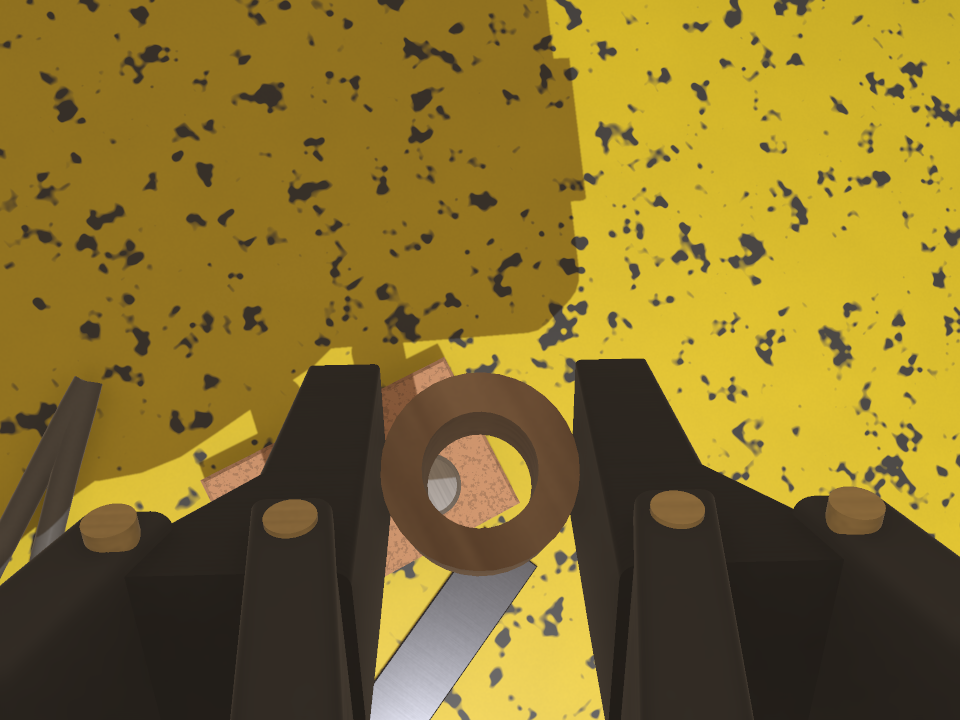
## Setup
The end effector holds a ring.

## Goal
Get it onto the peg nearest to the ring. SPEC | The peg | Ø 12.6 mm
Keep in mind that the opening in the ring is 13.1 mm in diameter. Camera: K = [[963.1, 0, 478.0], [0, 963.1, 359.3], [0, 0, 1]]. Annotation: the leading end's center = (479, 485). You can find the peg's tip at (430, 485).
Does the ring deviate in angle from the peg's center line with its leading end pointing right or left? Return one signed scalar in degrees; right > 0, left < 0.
+8
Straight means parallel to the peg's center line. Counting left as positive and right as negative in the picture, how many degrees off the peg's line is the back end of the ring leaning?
8°
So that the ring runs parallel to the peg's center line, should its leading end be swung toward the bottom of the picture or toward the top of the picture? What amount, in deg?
7° up
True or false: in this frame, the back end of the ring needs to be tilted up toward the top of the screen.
False
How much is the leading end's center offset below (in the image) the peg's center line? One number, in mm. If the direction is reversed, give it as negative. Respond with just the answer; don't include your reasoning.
0.0
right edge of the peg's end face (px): (456, 485)
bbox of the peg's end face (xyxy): [403, 458, 456, 512]
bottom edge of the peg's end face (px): (429, 512)
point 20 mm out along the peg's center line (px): (440, 485)
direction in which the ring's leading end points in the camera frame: [0.00, 0.26, 0.97]
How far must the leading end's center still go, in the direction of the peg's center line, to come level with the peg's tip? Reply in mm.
Hard to tell from nearly end-on: about 54 to 74 mm. A side view would help.
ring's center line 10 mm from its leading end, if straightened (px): (491, 485)
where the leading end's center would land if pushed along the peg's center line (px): (429, 485)
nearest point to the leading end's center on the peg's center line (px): (480, 485)
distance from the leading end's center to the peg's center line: 0.1 mm
